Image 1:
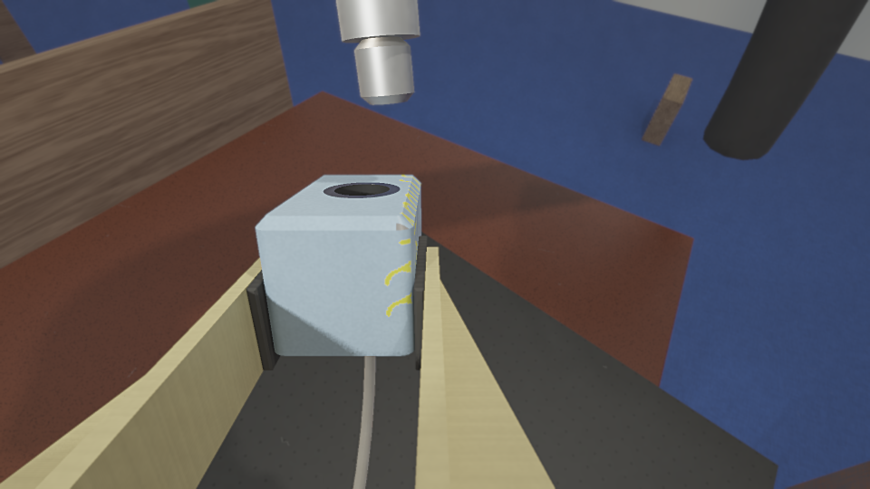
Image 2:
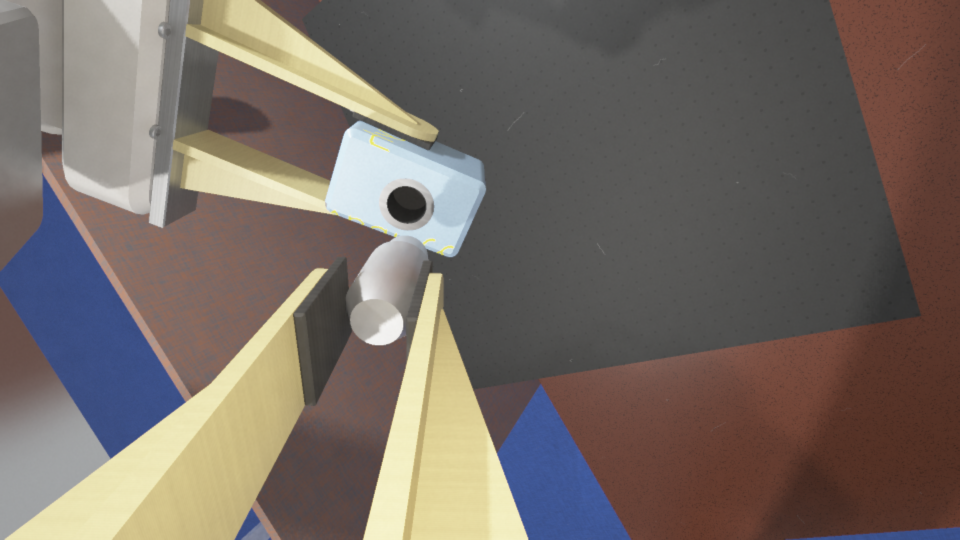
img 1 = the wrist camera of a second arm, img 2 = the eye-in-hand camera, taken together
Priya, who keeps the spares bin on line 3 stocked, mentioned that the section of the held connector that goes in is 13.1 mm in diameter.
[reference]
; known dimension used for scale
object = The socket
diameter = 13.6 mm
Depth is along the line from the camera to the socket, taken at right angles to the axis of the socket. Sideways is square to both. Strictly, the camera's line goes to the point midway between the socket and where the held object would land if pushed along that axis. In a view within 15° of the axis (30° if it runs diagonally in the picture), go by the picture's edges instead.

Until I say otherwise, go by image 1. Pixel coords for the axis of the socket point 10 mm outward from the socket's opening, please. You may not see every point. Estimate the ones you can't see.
(359, 148)

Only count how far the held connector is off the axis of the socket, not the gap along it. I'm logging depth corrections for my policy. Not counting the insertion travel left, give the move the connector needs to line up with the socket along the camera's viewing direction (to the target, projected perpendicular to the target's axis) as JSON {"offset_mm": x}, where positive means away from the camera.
{"offset_mm": -4}

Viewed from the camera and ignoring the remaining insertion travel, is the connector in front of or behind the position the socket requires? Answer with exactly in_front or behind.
behind

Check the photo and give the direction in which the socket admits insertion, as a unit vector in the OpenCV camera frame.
[0.00, 0.94, 0.34]

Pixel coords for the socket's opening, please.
(362, 189)

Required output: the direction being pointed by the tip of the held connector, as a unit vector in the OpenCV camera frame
[0.07, 0.92, 0.39]

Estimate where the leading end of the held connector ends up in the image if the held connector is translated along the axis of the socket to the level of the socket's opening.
(391, 185)

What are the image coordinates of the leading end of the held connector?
(388, 102)

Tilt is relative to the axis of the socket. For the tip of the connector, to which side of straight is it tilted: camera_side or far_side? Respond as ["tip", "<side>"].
["tip", "far_side"]

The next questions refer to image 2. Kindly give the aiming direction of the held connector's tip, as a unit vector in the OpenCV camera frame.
[0.01, -0.39, 0.92]

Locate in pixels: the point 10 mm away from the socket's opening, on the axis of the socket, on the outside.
(402, 215)

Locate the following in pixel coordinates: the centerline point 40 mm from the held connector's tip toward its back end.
(379, 315)

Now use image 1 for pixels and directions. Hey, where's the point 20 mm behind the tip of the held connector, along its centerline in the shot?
(378, 9)

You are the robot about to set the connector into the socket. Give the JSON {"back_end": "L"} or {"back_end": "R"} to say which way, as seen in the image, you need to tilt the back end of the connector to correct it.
{"back_end": "R"}

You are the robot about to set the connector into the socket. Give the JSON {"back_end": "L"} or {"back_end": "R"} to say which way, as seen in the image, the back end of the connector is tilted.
{"back_end": "L"}

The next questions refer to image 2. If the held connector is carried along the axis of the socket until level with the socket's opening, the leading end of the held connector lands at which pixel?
(415, 227)

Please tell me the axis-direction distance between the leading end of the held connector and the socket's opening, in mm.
20 mm

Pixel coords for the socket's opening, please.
(406, 205)

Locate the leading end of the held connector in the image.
(407, 253)

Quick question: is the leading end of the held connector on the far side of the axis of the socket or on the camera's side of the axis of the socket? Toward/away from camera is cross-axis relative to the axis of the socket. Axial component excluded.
Far side

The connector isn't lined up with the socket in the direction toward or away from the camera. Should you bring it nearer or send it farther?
Nearer
